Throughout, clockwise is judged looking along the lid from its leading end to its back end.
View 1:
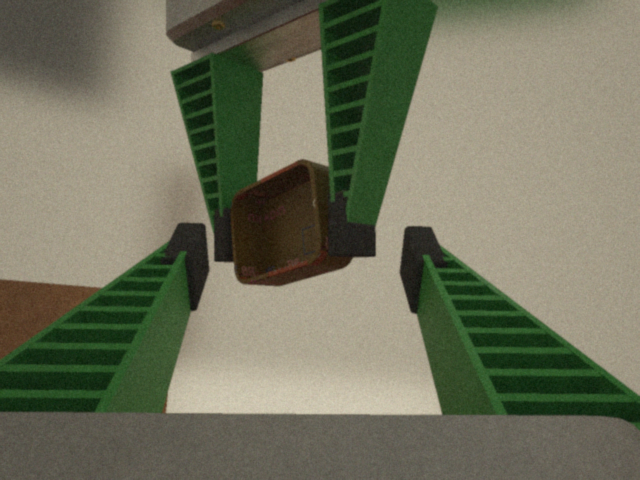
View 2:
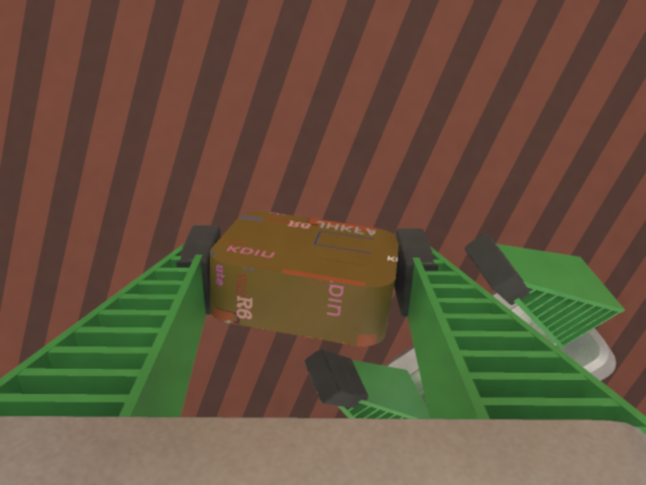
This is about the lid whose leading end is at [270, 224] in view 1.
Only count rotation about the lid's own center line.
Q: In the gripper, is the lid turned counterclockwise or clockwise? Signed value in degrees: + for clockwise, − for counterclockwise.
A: -10
